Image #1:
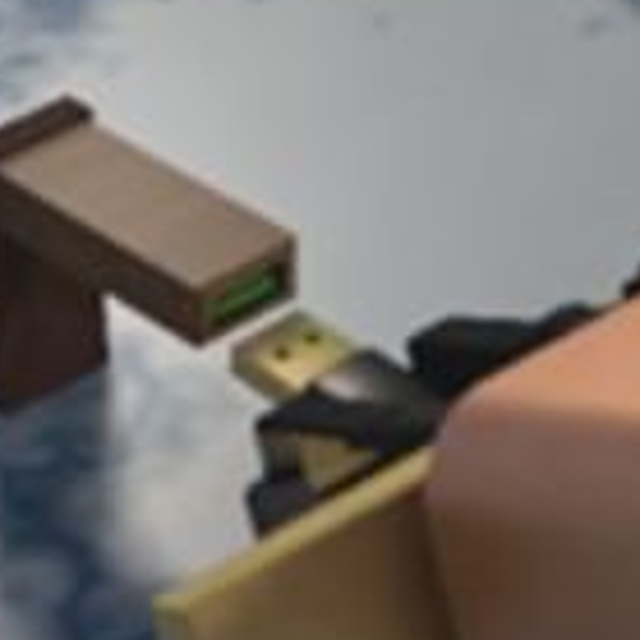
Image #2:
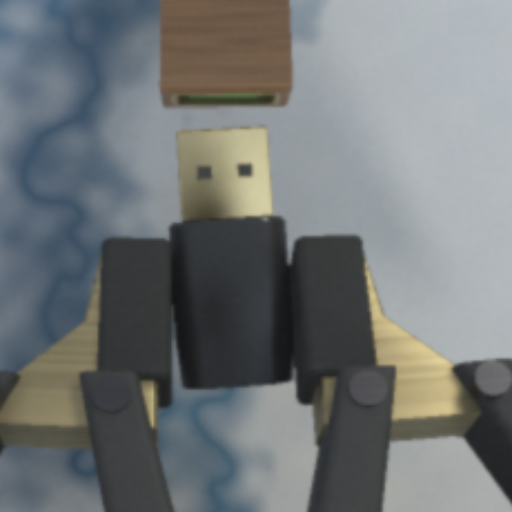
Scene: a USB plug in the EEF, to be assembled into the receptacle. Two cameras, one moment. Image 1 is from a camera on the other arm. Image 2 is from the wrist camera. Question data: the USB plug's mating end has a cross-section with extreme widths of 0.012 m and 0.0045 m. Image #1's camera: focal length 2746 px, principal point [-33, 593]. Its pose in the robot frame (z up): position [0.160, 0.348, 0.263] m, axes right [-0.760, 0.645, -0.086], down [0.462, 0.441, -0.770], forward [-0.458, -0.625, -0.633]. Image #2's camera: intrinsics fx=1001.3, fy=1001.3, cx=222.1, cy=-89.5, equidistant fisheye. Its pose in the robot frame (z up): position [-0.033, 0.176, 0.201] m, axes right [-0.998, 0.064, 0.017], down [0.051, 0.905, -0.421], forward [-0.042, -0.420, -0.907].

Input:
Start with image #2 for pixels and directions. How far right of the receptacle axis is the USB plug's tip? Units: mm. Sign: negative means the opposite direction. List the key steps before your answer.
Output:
Tip at [221, 130], receptacle at [225, 99]
Gap along the axis ≈ 2.9 mm
Pushed straight in, it lands at [220, 109]
Its miss has a component of 5.1 px left
Scale that way ≈ 7.63 px/mm
Offset = 5.1 / 7.63 = 0.7 mm
So: -0.7
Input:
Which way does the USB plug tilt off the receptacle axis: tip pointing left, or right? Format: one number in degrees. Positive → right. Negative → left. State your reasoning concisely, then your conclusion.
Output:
Tip at [221, 130]
30 mm back along its center line: [235, 354]
If it were straight, that would be at [224, 356]
The difference has a component of 10.9 px right
At about 7.81 px/mm, that's 10.9 / 7.81 = 1.4 mm
Its rear end leans asin(1.4 / 30) = 3° that way, so its tip points left
So: -3
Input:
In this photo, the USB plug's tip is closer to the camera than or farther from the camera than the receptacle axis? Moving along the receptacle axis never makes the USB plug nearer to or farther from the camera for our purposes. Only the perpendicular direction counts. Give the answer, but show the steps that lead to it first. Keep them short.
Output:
Image #2: tip at [221, 130], receptacle at [225, 99]
Image #1: tip at [263, 339], receptacle at [249, 293]
Let g be the gap along the axis, d the offset away from image #2's camera, and s the offset to the right in image #2
s ≈ -0.7 mm
In image #2 it looks 4.1 mm out along the axis: 0.97 g + 0.24 d = 4.1
In image #1 it looks 4.0 mm across the axis (down is positive): 0.69 d - 0.72 s = 4.0
Solving: g = 3.0 mm, d = 5.1 mm
So: Farther
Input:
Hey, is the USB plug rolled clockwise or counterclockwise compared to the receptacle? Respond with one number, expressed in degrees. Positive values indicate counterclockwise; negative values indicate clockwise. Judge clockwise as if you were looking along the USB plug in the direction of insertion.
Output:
-1
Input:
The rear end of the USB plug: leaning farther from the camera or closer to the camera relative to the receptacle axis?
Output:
Farther
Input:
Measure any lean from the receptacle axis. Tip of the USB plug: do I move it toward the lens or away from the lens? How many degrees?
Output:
Away from the lens, 6°
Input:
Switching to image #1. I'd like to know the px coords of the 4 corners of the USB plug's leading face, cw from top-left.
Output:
[229, 344], [298, 305], [295, 334], [227, 373]
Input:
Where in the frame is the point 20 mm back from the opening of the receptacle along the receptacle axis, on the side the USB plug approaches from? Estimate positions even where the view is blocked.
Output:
[363, 360]
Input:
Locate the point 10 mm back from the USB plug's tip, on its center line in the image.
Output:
[321, 378]
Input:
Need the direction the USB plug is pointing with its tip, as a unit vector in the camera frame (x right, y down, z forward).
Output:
[-0.65, -0.52, 0.55]
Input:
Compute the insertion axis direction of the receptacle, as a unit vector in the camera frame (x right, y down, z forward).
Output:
[-0.61, -0.46, 0.65]
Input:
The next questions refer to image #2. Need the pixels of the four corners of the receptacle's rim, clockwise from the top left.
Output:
[176, 95], [276, 94], [273, 103], [177, 104]
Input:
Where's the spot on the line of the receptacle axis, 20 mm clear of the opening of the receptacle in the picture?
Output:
[228, 254]
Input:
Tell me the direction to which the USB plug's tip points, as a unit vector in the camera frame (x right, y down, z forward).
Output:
[-0.06, -0.95, 0.32]
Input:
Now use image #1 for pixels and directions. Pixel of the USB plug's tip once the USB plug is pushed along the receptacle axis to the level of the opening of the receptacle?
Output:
[247, 330]
